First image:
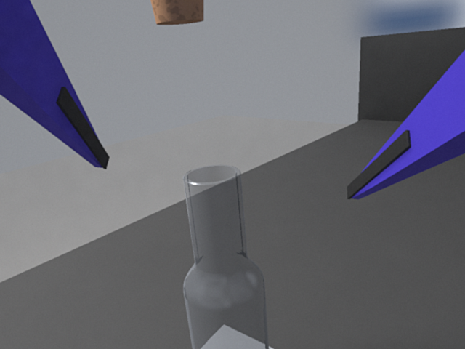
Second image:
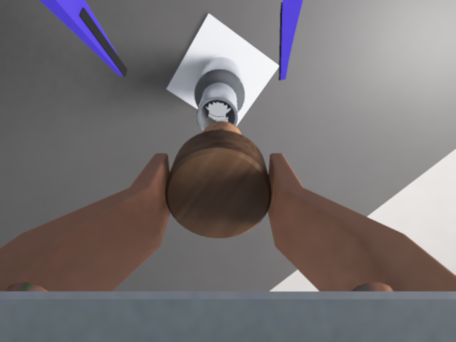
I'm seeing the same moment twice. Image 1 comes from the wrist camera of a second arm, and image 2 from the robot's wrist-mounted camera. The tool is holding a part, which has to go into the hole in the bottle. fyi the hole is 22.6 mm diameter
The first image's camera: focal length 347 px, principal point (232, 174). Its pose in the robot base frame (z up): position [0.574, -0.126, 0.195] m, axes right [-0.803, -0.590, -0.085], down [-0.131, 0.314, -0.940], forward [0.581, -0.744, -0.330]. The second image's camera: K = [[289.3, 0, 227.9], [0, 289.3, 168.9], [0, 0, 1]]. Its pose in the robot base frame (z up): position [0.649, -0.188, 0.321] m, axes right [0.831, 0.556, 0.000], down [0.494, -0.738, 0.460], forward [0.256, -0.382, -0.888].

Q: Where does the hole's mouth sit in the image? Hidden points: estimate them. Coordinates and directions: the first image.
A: (211, 173)
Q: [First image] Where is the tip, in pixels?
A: (180, 22)
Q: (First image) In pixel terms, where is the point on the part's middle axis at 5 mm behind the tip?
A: (178, 7)
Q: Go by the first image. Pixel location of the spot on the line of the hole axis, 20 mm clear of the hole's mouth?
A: (207, 130)
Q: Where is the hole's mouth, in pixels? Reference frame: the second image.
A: (217, 117)
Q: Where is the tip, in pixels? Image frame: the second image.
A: (221, 140)
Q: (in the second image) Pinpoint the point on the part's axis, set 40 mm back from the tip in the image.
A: (218, 190)
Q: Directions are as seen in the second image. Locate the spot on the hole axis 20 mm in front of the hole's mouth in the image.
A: (216, 128)
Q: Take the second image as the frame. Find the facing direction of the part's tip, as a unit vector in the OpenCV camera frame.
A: [0.00, -0.46, 0.89]
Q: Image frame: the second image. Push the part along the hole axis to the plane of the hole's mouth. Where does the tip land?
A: (223, 102)
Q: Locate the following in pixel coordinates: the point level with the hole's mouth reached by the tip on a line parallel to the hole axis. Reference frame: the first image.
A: (200, 181)
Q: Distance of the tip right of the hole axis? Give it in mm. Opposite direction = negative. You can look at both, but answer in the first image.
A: -5.6
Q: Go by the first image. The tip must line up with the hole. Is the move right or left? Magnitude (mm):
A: right, 5.6 mm
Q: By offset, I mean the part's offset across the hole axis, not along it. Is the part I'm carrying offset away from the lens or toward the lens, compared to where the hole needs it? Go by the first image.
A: It's offset toward the lens.
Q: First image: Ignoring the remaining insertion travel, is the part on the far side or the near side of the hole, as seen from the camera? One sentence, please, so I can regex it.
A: It is on the near side.
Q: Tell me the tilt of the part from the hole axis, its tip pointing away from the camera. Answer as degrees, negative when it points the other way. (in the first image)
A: 0
